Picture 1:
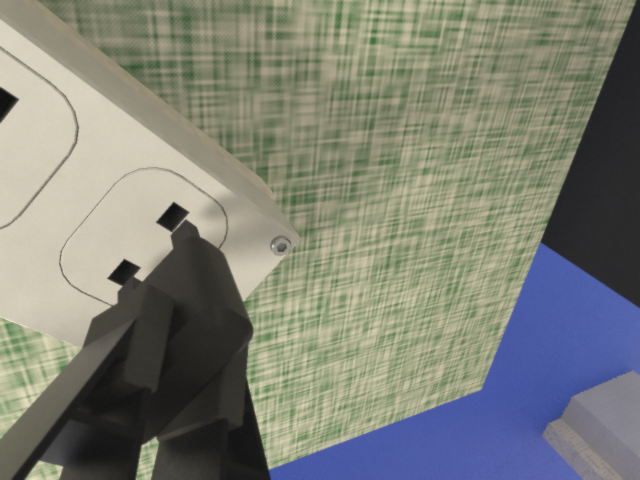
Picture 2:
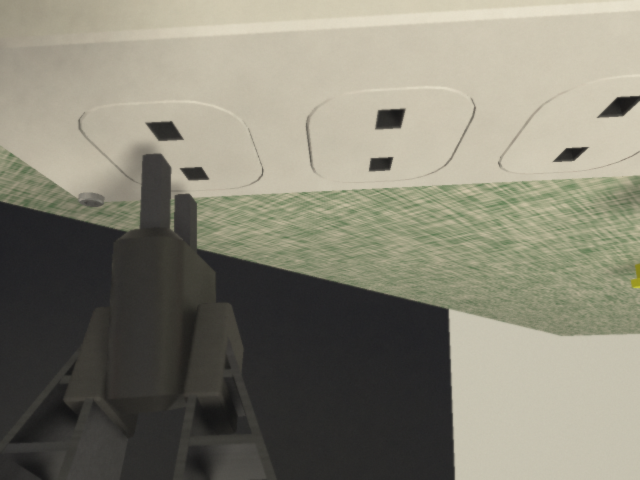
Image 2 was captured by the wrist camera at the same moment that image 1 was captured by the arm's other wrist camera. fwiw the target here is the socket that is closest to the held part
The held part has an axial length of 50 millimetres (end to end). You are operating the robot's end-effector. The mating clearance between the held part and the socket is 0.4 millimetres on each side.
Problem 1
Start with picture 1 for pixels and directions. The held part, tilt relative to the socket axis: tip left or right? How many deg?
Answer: 1.3° right
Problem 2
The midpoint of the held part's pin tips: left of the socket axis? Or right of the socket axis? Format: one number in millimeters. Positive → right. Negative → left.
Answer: 1.6
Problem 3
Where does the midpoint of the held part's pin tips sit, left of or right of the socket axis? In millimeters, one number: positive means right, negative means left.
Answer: 1.6
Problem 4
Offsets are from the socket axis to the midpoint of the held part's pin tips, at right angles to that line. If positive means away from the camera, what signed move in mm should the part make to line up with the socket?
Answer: -1.0 mm
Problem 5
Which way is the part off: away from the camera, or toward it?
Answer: away
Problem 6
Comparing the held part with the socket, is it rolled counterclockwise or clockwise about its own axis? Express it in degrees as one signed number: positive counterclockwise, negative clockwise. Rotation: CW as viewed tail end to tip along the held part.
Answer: -1.9
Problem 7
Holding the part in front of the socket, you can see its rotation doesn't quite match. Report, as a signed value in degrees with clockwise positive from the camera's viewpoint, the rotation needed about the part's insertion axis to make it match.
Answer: -1.9 degrees
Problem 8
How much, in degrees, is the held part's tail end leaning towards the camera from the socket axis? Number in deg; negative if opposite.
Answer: 1.3
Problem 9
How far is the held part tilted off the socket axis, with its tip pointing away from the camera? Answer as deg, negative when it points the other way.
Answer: 1.3
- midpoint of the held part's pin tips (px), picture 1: [157, 258]
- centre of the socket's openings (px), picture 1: [148, 245]
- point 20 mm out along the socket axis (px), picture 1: [155, 283]
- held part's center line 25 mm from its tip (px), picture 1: [164, 310]
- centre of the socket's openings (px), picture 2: [181, 154]
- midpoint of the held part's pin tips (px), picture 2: [173, 180]
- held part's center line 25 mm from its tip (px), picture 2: [171, 285]
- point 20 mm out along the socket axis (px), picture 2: [177, 235]
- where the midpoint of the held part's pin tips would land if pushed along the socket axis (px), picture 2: [174, 156]
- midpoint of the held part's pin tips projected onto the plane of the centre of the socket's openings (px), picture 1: [154, 247]
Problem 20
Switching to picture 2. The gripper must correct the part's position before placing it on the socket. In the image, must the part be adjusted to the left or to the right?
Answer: To the right
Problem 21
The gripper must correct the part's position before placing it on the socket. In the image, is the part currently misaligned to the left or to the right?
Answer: To the left
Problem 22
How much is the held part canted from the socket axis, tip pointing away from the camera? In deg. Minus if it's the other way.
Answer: 0.7
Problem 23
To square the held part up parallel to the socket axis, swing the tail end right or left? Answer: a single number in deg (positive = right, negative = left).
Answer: -1.7
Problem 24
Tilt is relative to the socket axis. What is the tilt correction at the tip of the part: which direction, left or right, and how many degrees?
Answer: Right, 1.7°
